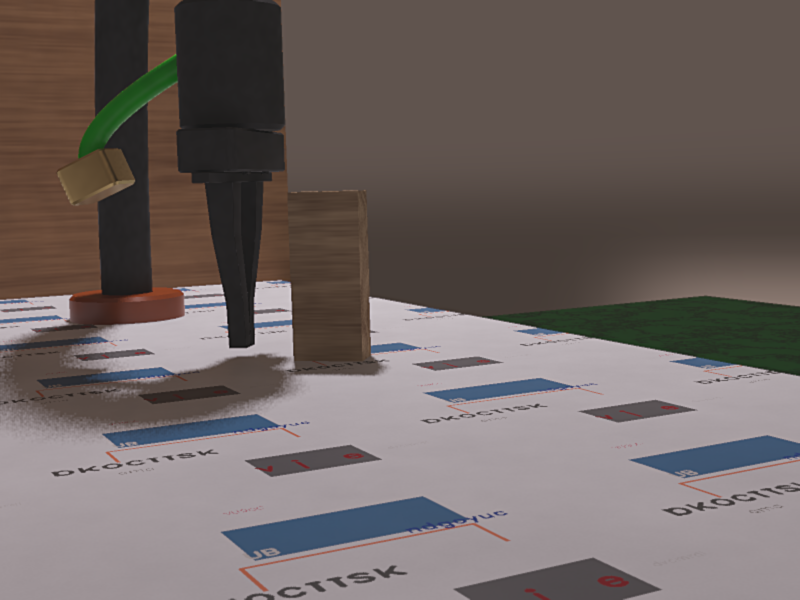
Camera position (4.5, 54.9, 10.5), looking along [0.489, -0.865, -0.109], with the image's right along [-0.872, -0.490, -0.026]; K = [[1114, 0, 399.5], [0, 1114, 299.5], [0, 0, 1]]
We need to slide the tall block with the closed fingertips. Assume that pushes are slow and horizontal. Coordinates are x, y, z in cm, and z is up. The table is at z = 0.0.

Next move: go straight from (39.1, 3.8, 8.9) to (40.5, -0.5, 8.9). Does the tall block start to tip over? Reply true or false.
true
